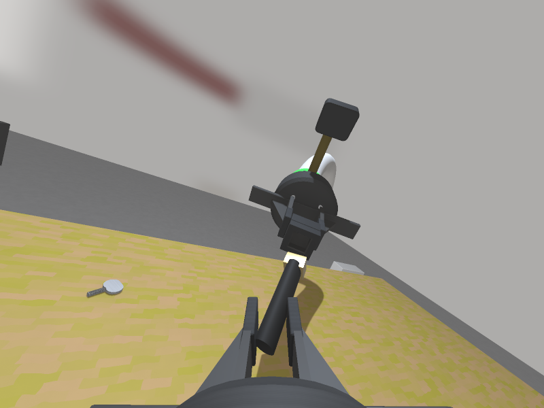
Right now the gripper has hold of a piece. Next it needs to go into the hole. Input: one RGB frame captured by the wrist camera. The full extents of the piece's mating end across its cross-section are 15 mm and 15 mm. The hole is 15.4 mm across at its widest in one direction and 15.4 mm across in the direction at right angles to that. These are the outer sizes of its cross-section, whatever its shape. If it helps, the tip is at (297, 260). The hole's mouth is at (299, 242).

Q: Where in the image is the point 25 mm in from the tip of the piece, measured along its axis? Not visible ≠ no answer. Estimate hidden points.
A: (286, 289)
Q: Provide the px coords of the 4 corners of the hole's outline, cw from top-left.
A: (294, 232), (311, 239), (304, 253), (288, 246)
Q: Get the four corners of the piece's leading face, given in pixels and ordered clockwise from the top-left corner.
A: (288, 251), (306, 256), (306, 268), (289, 263)
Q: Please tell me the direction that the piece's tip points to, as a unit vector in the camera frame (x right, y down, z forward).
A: [0.40, -0.56, 0.72]
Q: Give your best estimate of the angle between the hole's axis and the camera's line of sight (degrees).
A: 33
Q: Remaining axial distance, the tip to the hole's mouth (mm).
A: 18 mm
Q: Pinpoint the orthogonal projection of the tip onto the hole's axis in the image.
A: (297, 255)
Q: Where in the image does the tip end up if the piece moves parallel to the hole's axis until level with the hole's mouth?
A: (299, 247)
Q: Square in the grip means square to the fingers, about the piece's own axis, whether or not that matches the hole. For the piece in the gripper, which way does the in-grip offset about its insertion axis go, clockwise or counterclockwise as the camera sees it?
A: counterclockwise
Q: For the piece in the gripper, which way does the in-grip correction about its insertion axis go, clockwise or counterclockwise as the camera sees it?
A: clockwise
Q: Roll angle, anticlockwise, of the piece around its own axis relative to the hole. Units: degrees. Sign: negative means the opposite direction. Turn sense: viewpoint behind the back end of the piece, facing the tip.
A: 18
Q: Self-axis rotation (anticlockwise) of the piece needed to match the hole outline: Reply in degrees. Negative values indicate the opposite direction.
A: -18
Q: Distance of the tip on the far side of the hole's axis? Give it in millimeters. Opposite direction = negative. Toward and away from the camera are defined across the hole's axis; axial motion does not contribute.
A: 4
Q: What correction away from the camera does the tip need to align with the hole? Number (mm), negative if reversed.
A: -4
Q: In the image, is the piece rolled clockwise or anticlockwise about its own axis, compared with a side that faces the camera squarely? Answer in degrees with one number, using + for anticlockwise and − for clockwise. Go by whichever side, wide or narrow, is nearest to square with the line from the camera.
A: 13
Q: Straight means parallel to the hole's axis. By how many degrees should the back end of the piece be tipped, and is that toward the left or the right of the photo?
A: 10°, toward the right.
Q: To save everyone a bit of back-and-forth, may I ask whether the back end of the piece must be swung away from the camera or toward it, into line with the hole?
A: Toward
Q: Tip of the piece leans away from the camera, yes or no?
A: No
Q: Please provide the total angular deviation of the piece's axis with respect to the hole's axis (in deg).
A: 20
